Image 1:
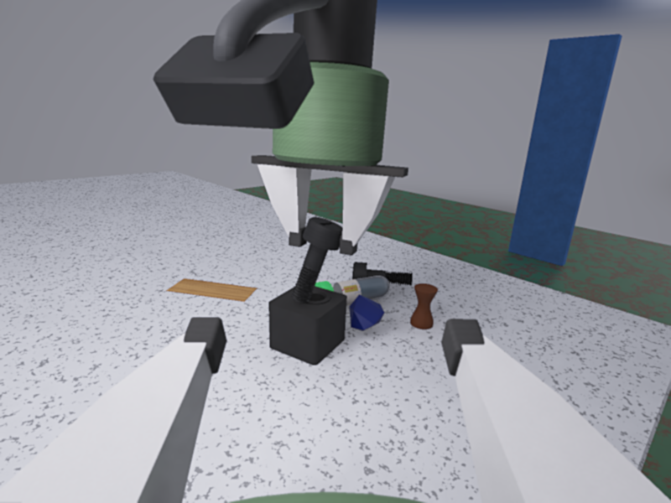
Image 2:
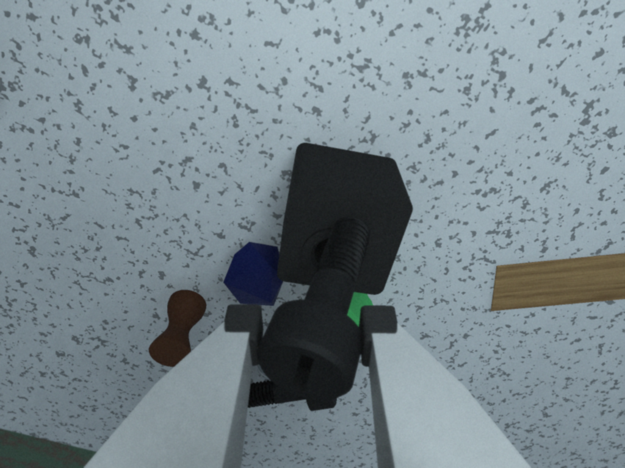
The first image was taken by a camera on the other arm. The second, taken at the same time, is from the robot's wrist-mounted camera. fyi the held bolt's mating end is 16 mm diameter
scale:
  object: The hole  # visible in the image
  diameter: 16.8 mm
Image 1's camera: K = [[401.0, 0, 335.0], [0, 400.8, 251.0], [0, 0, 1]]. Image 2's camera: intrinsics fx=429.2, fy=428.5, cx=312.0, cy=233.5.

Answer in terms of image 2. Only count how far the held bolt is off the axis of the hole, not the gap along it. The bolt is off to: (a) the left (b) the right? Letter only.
b
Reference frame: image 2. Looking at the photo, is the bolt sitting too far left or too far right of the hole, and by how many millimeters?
Too far right, 8.7 mm
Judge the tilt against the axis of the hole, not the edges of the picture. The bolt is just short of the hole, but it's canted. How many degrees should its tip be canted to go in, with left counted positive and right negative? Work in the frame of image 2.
+17°
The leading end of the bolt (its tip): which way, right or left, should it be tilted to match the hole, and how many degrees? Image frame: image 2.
Left, 17°
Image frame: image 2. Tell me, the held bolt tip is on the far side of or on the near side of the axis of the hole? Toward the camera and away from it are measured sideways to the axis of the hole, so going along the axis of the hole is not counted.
near side
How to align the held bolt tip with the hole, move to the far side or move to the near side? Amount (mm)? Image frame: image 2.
far side, 13.7 mm
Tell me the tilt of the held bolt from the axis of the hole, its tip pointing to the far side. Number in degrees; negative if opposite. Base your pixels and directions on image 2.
-6
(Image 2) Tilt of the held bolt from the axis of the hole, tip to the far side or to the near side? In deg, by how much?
near side, 6°
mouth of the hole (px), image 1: [314, 295]
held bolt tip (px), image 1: [300, 298]
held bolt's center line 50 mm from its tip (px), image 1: [320, 244]
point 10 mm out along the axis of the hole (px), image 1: [315, 285]
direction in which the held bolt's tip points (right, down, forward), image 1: [-0.34, 0.89, 0.29]
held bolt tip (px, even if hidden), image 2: [352, 230]
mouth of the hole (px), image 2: [333, 256]
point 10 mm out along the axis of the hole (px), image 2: [334, 270]
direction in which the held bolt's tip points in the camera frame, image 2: [0.28, -0.63, 0.72]
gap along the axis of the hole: 2.4 mm
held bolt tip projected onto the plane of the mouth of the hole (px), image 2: [351, 227]
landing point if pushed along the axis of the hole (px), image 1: [300, 301]
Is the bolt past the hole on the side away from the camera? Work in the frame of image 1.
No
